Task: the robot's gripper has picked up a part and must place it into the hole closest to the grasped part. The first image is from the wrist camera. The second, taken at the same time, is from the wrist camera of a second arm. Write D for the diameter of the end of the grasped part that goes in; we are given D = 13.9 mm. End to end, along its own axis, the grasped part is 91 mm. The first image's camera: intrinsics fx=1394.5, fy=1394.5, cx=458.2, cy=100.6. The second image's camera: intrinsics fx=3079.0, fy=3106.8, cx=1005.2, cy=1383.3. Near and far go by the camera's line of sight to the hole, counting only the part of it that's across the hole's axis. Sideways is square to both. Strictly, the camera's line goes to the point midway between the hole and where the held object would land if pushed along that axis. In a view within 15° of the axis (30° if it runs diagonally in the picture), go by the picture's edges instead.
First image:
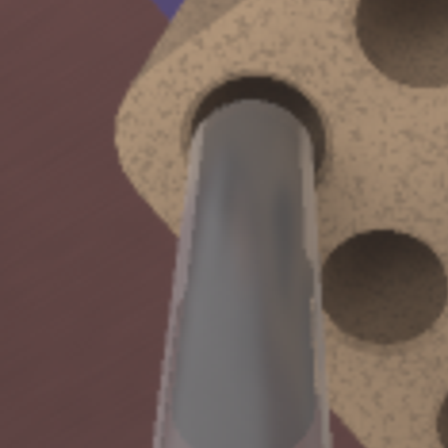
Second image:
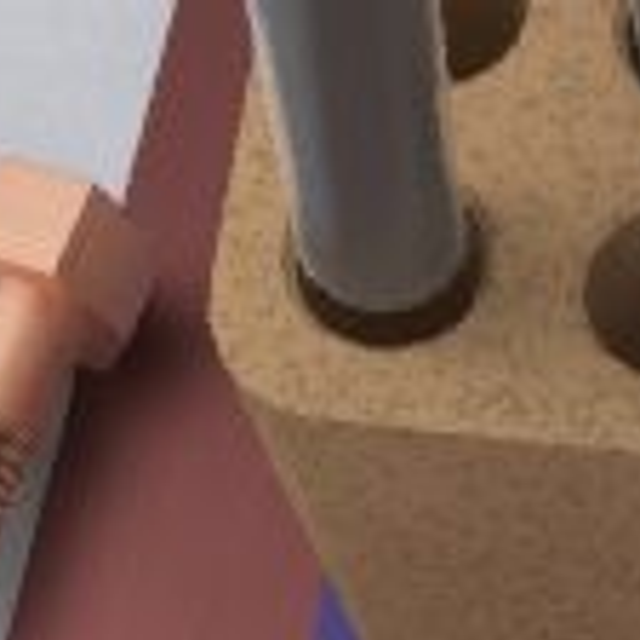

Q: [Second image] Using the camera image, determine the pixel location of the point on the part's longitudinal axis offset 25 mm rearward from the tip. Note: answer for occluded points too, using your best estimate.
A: x=349, y=35
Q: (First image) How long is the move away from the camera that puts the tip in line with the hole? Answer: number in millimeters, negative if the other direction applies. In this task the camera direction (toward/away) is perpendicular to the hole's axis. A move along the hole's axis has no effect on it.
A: -0.4
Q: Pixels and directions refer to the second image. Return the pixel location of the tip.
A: x=382, y=244
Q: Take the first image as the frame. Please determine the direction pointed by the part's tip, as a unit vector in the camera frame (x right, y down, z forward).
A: [-0.12, -0.39, 0.91]
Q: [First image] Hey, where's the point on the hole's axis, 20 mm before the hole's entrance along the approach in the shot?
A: x=230, y=217
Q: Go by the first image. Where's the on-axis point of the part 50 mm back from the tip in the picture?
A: x=244, y=405
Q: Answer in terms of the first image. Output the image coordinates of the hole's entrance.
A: x=256, y=142
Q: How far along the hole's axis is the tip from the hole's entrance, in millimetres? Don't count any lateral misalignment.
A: 2.1 mm
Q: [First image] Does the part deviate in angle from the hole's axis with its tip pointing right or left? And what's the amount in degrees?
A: Left, 7.2°
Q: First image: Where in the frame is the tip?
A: x=251, y=152
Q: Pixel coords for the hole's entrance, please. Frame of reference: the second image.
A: x=388, y=254
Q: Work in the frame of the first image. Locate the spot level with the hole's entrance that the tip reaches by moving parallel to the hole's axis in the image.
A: x=254, y=145
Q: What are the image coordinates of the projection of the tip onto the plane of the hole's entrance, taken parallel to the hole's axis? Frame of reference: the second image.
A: x=387, y=259
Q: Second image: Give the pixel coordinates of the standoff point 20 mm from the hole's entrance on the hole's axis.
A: x=334, y=107
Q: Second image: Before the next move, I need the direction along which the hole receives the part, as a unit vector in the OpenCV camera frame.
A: [0.01, 0.21, 0.98]
